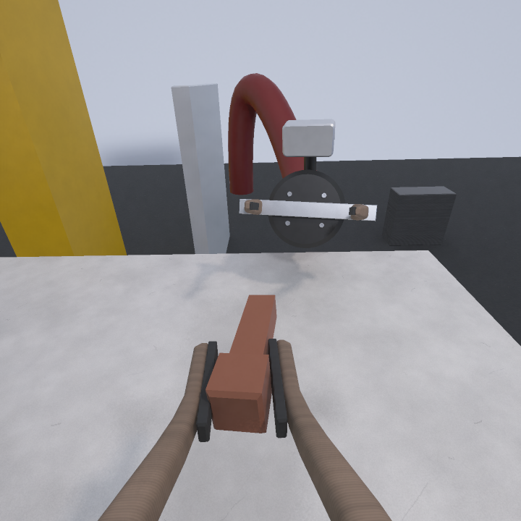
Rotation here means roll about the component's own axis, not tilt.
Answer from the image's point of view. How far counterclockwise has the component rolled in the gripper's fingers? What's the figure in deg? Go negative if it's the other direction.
4
